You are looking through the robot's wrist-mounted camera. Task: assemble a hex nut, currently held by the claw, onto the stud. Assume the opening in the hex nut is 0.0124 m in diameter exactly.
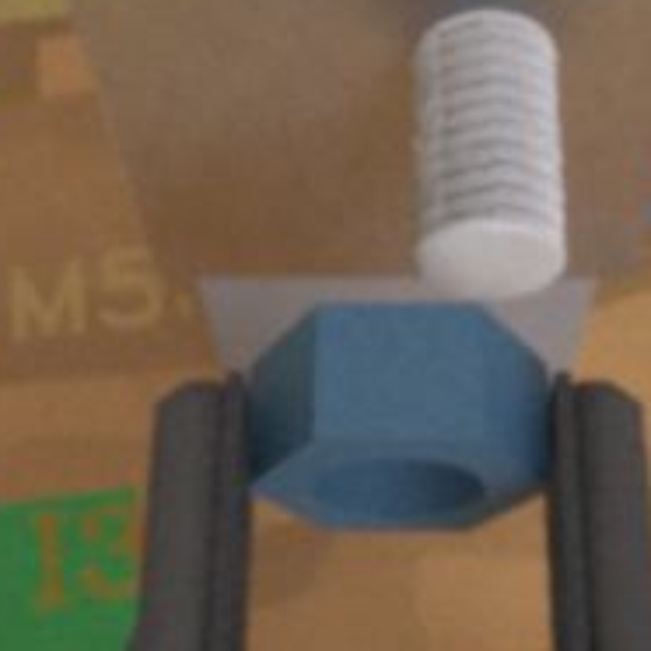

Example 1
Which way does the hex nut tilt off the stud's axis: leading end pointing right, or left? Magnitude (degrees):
0 deg
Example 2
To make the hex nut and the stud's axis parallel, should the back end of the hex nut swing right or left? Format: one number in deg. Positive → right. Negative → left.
0
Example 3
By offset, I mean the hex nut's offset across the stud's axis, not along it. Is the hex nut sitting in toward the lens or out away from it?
in
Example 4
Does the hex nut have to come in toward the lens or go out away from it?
out
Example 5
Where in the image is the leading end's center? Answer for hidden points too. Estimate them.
(398, 360)
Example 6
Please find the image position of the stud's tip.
(490, 266)
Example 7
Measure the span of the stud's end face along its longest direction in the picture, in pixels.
148 px
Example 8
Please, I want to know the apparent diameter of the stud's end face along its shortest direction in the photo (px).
73 px
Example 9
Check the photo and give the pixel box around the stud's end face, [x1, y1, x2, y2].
[417, 228, 565, 300]
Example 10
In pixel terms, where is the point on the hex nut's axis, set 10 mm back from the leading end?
(398, 487)
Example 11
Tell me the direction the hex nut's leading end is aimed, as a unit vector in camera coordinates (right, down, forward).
[0.00, -0.93, 0.37]
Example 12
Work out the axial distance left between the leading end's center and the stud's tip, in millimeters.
9 mm
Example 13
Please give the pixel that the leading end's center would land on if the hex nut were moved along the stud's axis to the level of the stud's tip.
(398, 259)
